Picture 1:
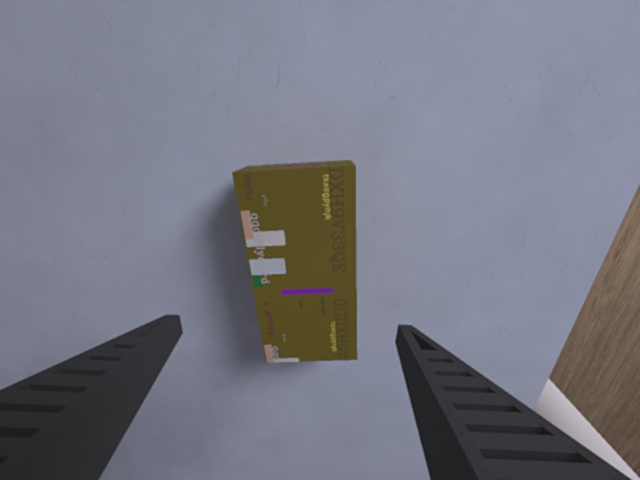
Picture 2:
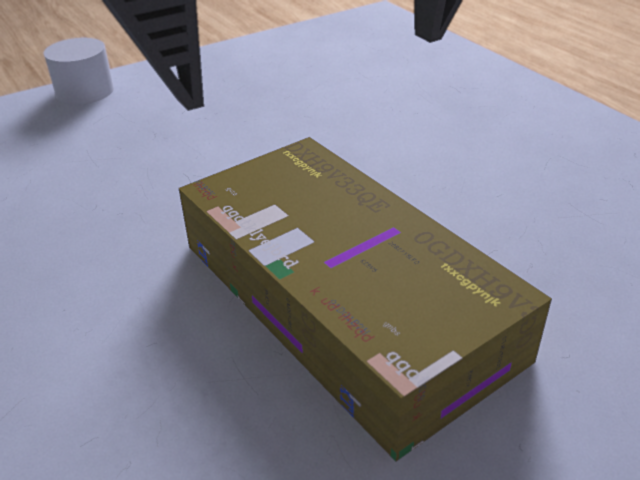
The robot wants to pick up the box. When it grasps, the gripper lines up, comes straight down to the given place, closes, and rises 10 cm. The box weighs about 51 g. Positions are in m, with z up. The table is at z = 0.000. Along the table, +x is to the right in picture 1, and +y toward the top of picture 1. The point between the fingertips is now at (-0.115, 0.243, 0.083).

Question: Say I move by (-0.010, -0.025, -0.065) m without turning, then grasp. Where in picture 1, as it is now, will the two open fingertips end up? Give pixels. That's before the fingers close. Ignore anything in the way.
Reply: (226, 286) and (349, 291)

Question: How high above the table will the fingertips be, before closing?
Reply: 0.018 m

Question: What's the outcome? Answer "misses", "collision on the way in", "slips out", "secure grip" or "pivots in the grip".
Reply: collision on the way in

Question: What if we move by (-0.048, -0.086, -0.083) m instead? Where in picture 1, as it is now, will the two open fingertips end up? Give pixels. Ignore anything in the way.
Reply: (195, 341) and (294, 346)

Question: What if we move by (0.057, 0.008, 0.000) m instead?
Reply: (344, 306) and (569, 316)

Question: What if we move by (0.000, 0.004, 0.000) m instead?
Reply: (179, 314) and (397, 323)

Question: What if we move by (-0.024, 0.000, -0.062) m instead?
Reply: (194, 251) and (327, 256)

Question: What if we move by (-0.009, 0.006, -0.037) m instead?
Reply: (200, 261) and (359, 268)

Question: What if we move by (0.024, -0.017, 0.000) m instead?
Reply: (253, 361) and (456, 370)
